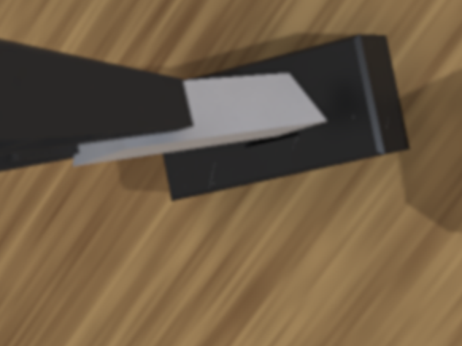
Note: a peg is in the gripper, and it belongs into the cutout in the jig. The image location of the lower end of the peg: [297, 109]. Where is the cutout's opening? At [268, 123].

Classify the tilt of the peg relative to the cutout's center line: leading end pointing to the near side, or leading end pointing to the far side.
near side
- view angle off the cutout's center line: 32.5 degrees
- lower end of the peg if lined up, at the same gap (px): [240, 126]

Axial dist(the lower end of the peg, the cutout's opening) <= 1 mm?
no
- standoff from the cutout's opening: 10.2 mm

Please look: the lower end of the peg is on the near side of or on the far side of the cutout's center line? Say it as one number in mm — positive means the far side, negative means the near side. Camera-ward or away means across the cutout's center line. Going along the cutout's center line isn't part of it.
-13.3
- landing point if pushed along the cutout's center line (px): [323, 107]

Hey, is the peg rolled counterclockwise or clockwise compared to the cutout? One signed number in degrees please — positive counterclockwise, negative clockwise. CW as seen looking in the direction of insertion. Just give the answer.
+2.2

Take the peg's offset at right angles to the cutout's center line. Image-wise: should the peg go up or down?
Down
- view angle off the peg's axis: 40.1 degrees
